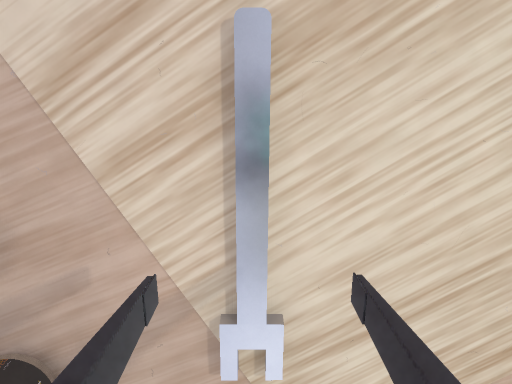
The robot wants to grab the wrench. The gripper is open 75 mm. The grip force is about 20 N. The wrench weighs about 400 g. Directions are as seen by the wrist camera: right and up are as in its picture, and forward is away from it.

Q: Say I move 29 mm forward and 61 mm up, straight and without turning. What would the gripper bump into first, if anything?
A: Nothing

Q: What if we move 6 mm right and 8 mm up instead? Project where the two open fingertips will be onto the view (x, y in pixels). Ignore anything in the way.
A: (173, 266) and (367, 265)

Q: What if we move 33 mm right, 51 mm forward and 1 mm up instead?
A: (246, 259) and (385, 258)
